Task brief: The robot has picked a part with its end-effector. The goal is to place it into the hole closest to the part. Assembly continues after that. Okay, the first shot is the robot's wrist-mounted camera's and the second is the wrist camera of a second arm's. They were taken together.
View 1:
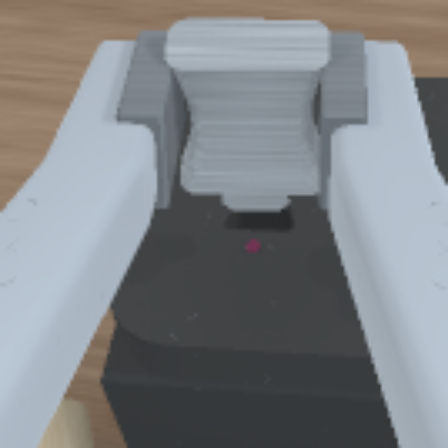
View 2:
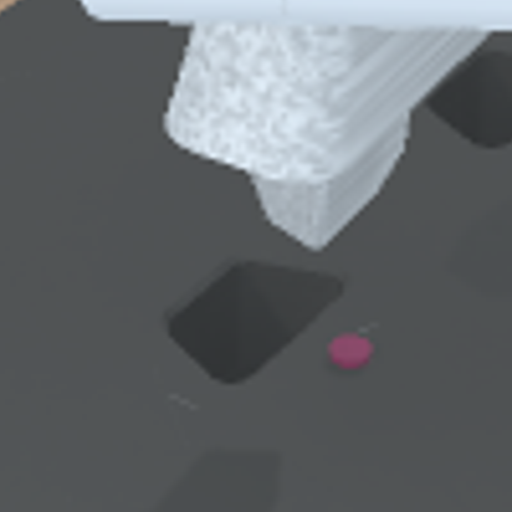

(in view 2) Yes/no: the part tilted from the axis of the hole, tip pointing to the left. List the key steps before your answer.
Tip at (318, 208)
10 mm back along its center line: (342, 16)
If it were straight, that would be at (326, 24)
The difference has a component of 15.2 px to the right
At about 22.66 px/mm, that's 15.2 / 22.66 = 0.7 mm
Its top leans asin(0.7 / 10) = 4° that way, so its tip points to the left
=> Yes
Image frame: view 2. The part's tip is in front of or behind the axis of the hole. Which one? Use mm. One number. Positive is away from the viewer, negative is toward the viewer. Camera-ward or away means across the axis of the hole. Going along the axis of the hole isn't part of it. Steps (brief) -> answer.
View 2: tip at (318, 208), hole at (248, 308)
View 1: tip at (256, 201), hole at (260, 212)
Let g be the gap along the axis, d the offset away from view 2's camera, and s the offset to the right in view 2
s ≈ 3.2 mm
In view 2 it looks 4.8 mm out along the axis: 0.78 g + 0.63 d - 0.01 s = 4.8
In view 1 it looks -0.1 mm across the axis (right is positive): 0.97 d + 0.24 s = -0.1
Solving: g = 6.9 mm, d = -0.9 mm
=> -0.9
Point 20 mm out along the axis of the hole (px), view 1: (240, 120)
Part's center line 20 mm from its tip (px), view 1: (251, 106)
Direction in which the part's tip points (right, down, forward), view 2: [-0.08, 0.79, 0.61]
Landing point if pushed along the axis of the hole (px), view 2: (312, 322)
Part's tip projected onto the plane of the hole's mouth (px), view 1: (263, 230)
